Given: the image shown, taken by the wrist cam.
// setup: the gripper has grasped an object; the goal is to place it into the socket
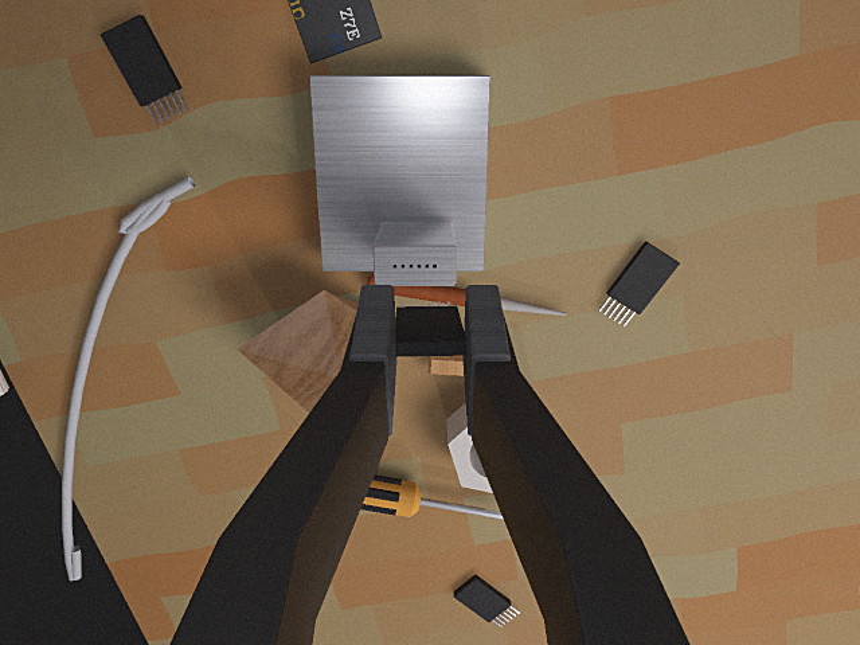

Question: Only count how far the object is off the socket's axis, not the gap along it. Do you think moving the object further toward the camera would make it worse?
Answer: No
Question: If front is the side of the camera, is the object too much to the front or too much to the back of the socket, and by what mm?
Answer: Too much to the back, 2 mm.
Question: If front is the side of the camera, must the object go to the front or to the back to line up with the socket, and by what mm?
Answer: To the front, 2 mm.
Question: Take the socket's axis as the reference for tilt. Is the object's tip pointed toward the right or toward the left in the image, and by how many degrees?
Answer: Toward the left, 3°
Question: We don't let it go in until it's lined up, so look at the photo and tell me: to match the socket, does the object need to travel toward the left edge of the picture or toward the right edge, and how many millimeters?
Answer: Toward the left edge, 4 mm
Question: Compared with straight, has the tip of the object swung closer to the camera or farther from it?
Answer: farther
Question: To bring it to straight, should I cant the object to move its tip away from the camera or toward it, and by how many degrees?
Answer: Tip toward the camera, 2°
